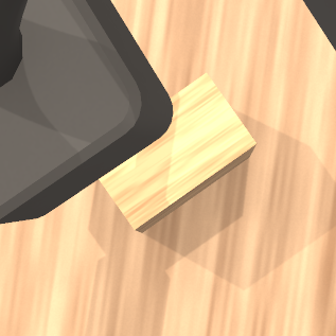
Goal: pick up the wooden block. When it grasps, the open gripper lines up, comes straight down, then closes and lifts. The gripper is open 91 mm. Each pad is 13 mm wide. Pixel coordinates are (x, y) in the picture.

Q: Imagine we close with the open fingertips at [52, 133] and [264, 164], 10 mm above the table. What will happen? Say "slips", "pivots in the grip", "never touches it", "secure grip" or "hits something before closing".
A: secure grip
